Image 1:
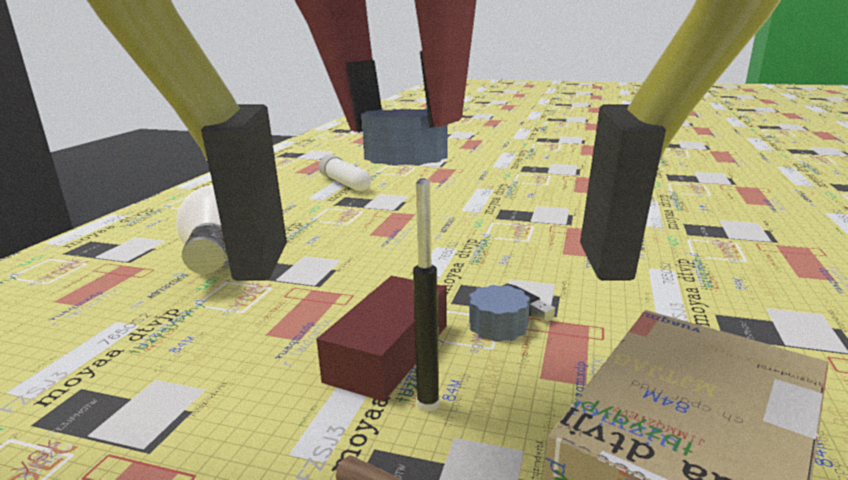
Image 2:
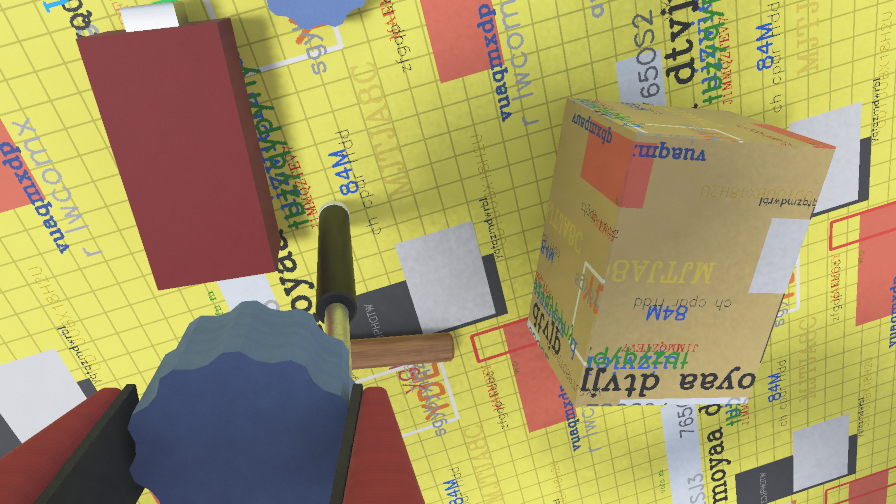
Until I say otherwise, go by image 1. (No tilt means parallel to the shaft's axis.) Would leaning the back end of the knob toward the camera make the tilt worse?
No

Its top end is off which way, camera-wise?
Away from the camera.

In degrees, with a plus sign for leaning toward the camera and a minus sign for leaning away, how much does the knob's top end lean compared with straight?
-3.8°

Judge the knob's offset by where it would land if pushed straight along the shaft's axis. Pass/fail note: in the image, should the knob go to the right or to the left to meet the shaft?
To the right

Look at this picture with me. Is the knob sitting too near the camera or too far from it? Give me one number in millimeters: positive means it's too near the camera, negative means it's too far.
-14 mm

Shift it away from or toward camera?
Toward
